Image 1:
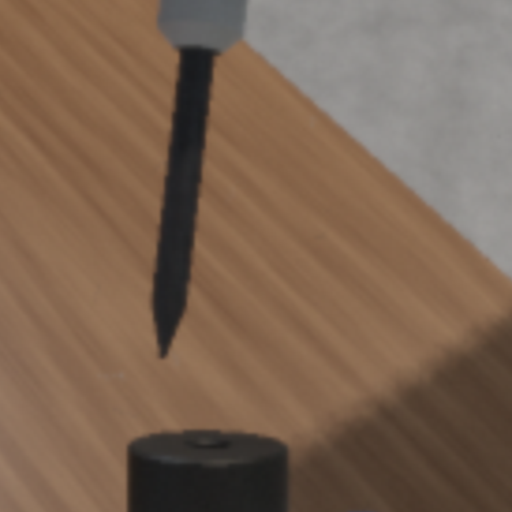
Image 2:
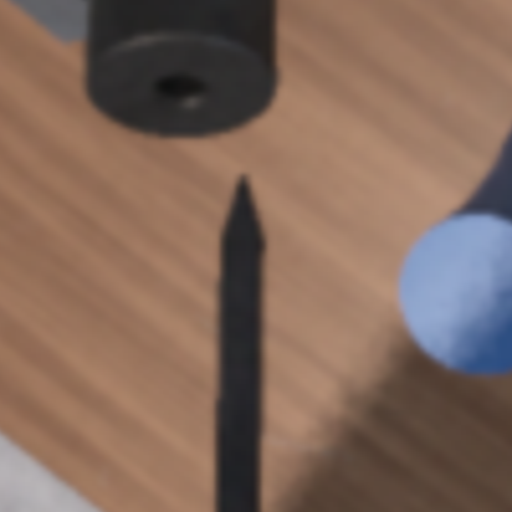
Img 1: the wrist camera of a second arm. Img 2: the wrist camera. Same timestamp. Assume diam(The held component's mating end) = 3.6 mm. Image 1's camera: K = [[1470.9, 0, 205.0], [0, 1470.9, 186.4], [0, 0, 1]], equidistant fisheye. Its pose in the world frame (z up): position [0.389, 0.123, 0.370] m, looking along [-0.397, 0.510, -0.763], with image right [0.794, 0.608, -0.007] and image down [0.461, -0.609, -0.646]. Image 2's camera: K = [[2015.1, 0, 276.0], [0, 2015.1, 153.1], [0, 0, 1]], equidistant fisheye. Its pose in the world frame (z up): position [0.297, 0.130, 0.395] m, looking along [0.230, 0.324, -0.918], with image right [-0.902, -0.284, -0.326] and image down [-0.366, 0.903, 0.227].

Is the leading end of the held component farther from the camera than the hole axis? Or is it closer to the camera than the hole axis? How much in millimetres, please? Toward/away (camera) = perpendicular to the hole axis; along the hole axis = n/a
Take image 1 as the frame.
2.3 mm farther
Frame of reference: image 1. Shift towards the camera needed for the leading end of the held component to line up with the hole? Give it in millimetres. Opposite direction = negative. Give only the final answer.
2.3
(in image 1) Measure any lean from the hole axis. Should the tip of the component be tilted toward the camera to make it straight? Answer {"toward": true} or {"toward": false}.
{"toward": false}
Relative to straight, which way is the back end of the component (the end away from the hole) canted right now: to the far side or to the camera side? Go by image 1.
Far side
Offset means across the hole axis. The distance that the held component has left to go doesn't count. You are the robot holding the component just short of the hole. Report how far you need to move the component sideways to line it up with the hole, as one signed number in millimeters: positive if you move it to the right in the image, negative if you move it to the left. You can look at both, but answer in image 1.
+4.7 mm
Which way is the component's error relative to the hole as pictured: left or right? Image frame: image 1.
Left
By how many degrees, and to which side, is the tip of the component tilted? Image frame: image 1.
5.5° to the left
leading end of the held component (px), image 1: [162, 358]
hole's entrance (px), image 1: [208, 444]
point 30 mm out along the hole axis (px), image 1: [213, 141]
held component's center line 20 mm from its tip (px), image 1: [185, 162]
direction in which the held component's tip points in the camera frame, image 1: [-0.11, 0.99, -0.12]
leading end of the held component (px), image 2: [243, 174]
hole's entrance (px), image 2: [180, 91]
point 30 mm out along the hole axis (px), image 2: [175, 425]
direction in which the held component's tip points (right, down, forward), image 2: [0.01, -0.93, 0.36]
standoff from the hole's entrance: 8.2 mm
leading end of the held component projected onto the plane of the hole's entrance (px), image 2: [243, 89]
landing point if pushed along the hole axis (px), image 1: [161, 439]
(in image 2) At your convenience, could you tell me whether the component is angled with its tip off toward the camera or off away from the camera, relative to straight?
Toward
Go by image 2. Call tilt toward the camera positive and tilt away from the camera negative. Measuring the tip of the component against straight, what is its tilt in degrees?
+9.4°
